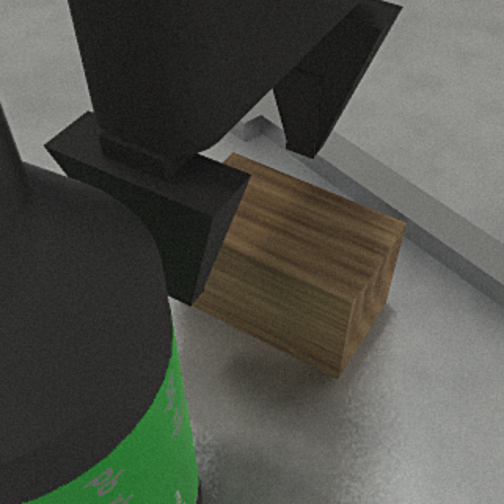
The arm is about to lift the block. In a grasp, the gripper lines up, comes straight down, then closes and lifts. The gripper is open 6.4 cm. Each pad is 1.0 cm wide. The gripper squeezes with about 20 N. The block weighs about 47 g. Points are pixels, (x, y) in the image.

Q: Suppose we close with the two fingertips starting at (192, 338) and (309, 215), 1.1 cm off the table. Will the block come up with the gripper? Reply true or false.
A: true
